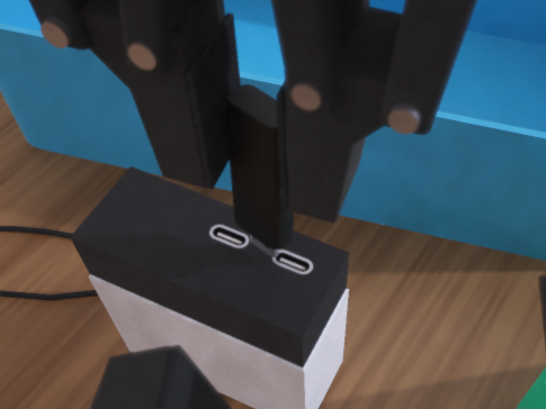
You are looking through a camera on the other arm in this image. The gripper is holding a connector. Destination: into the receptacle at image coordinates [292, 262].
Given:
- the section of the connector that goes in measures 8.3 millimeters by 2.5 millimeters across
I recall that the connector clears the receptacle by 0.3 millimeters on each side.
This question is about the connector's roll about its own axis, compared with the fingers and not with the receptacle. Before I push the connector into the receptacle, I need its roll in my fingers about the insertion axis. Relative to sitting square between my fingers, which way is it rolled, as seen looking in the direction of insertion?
Clockwise

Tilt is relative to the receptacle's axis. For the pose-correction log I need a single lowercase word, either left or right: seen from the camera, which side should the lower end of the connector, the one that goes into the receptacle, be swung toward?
right

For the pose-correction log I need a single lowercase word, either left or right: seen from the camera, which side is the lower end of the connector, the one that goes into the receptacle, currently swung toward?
left

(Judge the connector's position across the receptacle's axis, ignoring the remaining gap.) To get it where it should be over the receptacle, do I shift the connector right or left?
right

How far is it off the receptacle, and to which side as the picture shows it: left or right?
6 mm to the left

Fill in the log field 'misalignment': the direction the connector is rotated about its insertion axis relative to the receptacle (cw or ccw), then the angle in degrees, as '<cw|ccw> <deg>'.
cw 14

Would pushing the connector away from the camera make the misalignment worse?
Yes

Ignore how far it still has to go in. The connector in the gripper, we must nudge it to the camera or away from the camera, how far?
To the camera, 3 mm.

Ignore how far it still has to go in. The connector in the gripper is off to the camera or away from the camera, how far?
Away from the camera, 3 mm.
